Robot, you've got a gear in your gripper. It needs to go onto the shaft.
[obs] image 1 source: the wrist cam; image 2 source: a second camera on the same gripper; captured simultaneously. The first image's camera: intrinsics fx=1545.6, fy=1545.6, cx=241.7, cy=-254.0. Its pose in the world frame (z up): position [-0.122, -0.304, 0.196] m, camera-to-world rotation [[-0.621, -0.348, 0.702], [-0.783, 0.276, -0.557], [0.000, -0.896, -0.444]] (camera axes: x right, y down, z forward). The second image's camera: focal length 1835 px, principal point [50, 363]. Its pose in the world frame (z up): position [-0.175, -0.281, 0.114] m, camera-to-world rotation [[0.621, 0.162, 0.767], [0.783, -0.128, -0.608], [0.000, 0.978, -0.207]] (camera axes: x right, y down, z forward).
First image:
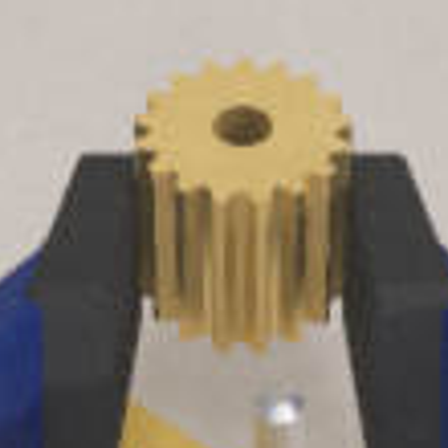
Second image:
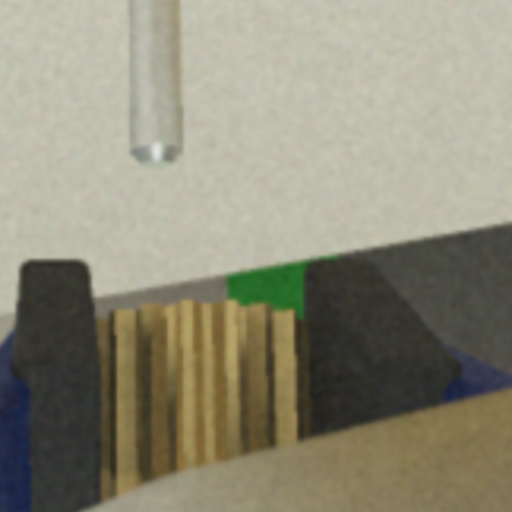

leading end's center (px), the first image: [242, 272]
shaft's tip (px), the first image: [278, 395]
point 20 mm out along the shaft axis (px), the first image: [280, 259]
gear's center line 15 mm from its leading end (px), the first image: [242, 163]
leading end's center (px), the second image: [197, 326]
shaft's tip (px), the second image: [156, 164]
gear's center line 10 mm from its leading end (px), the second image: [199, 425]
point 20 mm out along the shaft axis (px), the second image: [159, 359]
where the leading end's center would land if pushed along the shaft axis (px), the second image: [194, 170]
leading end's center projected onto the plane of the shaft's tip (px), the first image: [242, 381]
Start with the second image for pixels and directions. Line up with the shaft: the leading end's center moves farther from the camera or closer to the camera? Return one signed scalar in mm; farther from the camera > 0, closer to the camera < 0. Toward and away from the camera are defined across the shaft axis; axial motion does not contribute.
-2
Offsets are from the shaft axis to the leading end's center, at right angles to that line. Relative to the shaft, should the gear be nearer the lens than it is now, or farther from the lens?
Nearer
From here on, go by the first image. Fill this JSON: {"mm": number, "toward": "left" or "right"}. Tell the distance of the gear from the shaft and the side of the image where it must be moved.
{"mm": 4, "toward": "right"}
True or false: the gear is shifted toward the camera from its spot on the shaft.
False
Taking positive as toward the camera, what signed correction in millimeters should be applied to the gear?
+2 mm
